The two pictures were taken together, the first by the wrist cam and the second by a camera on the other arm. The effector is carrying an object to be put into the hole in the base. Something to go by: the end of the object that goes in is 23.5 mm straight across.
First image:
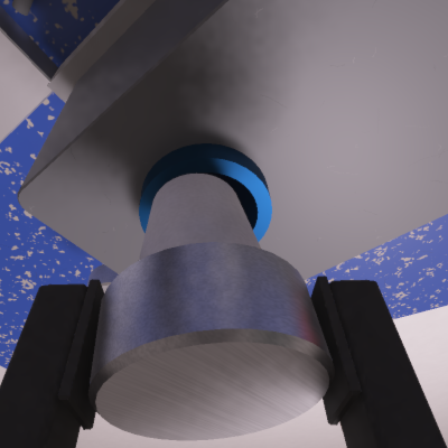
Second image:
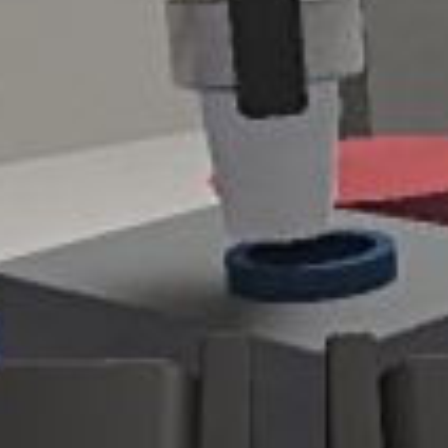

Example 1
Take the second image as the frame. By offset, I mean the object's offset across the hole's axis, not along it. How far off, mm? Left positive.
5 mm
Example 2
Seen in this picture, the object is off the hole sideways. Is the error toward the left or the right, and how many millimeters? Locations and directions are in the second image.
Toward the left, 5 mm
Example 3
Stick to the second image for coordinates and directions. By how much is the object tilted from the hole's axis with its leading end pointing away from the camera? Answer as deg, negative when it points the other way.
-3
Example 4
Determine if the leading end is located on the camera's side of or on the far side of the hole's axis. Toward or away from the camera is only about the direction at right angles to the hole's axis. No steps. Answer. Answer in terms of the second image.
camera's side
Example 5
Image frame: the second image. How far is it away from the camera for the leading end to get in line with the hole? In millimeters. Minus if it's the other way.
3
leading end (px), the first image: [196, 211]
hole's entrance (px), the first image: [206, 218]
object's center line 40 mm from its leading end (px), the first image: [213, 394]
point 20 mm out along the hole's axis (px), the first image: [209, 284]
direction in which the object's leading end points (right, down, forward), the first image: [-0.09, -0.75, 0.65]
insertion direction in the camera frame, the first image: [-0.04, -0.75, 0.66]
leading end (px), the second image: [280, 231]
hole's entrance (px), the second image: [309, 248]
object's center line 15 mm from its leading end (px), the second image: [273, 144]
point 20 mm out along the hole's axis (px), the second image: [301, 134]
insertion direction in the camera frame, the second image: [0.08, 0.95, 0.29]
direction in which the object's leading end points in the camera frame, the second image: [0.08, 0.97, 0.24]
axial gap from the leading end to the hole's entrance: 4 mm
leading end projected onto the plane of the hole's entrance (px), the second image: [282, 254]
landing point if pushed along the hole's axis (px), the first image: [195, 200]
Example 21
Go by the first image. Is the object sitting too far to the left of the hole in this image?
Yes
